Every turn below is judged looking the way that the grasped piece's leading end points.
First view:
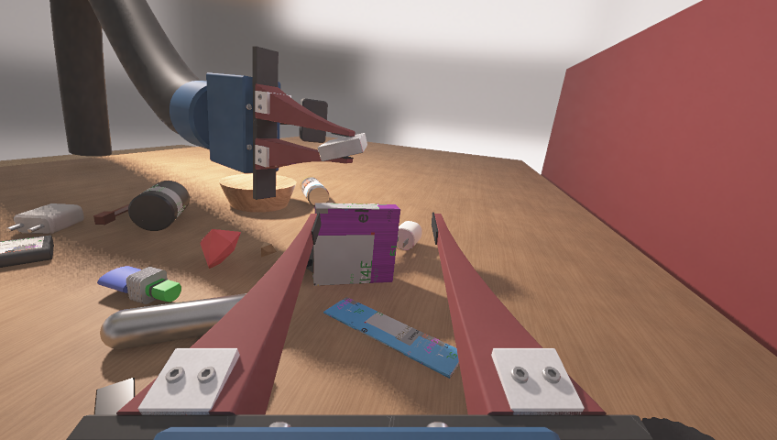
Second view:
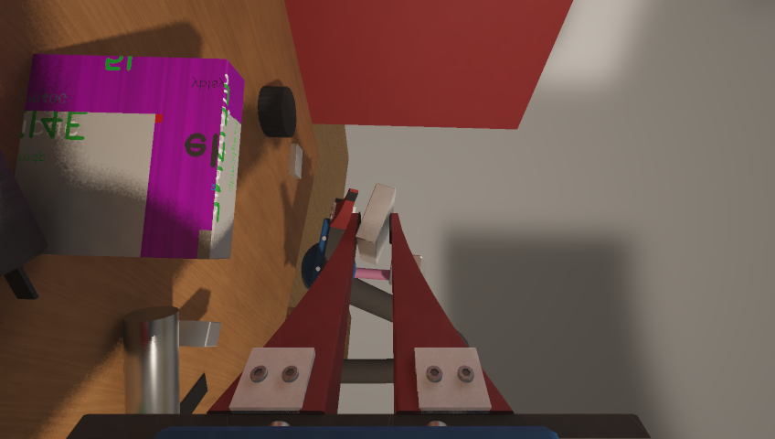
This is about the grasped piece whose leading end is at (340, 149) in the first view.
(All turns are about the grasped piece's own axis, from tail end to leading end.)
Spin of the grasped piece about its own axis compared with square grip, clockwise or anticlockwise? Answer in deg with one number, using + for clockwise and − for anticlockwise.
19
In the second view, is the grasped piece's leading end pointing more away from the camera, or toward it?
Away
